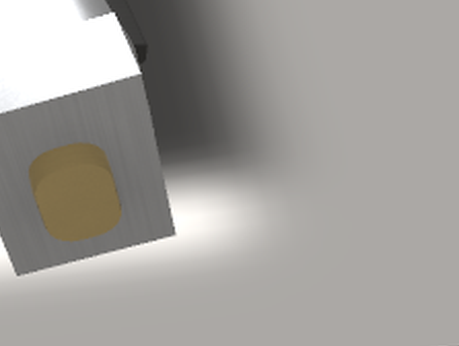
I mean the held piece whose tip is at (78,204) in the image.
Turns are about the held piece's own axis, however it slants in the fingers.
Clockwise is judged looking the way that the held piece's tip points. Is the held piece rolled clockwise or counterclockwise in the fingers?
Clockwise
